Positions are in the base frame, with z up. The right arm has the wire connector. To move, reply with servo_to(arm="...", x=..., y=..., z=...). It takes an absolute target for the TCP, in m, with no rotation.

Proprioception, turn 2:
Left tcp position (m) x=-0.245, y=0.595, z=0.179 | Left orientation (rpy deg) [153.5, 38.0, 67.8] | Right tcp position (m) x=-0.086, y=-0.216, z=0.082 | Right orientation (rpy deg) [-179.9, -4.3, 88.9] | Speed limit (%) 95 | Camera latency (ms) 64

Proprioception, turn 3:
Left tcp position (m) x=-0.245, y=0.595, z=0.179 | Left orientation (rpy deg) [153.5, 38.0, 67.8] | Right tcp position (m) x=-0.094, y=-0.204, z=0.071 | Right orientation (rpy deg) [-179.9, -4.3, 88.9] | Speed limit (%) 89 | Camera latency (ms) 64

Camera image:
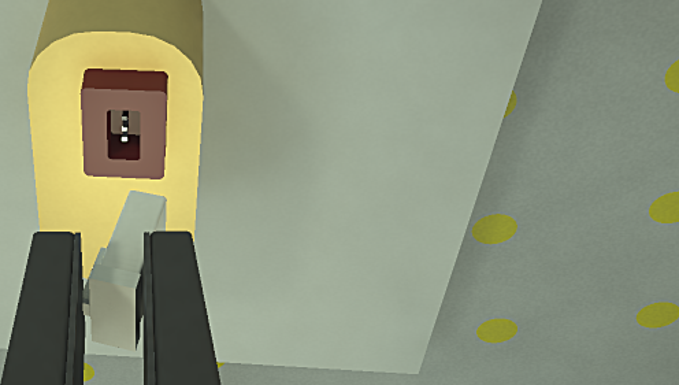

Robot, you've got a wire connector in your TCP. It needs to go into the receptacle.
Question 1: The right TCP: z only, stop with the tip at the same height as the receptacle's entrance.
servo_to(arm="right", x=-0.094, y=-0.204, z=0.049)
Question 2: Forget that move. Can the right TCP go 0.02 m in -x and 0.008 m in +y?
servo_to(arm="right", x=-0.114, y=-0.196, z=0.071)
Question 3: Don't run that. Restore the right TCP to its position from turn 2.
servo_to(arm="right", x=-0.086, y=-0.216, z=0.082)
